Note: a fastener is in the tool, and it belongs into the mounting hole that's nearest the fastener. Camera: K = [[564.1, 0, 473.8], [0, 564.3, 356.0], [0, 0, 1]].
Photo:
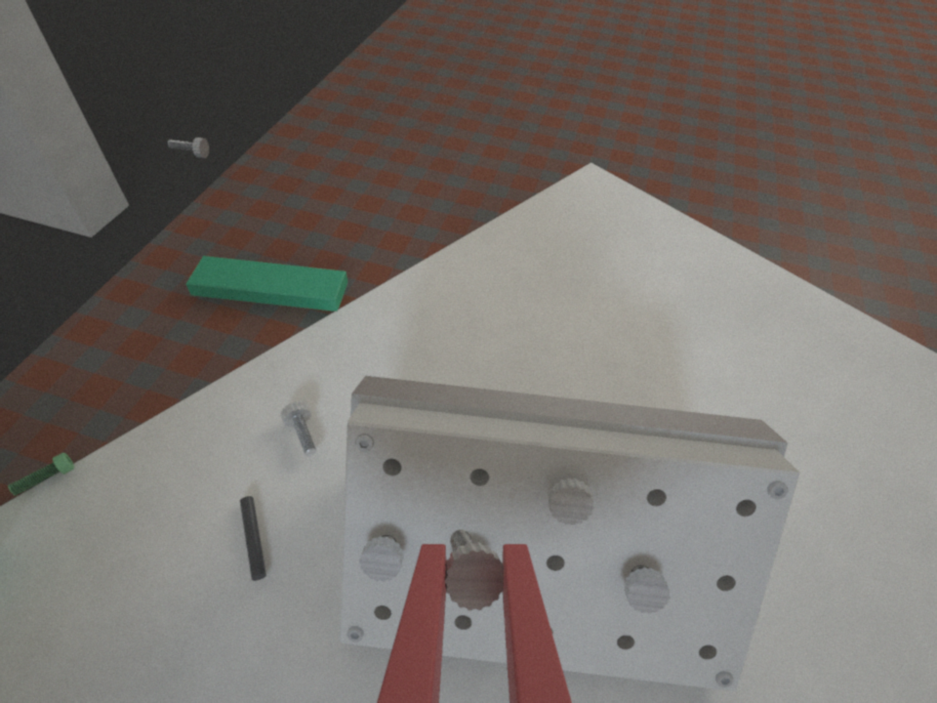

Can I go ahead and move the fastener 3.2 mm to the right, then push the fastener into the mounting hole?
Not yet. Tilt the fastener's tail end 11° to the left and 15° further from the camera, pivoting on its tip. Then make that move, and slide it straight in.
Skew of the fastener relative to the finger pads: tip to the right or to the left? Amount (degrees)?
9° left
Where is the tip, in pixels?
(460, 539)
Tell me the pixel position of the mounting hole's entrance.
(479, 477)
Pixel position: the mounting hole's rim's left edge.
(469, 476)
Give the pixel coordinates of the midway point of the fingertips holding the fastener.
(474, 564)
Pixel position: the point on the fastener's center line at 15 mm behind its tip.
(470, 564)
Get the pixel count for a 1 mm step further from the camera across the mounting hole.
3.2
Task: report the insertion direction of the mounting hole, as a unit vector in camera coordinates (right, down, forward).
[0.05, -0.28, 0.96]
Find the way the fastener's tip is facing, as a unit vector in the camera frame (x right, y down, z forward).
[-0.16, -0.03, 0.99]
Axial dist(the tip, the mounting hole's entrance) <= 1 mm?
no
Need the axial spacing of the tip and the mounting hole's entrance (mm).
31.0
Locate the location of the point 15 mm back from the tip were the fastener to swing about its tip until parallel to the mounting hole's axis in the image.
(454, 581)
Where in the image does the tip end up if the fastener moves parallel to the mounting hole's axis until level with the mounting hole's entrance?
(468, 475)
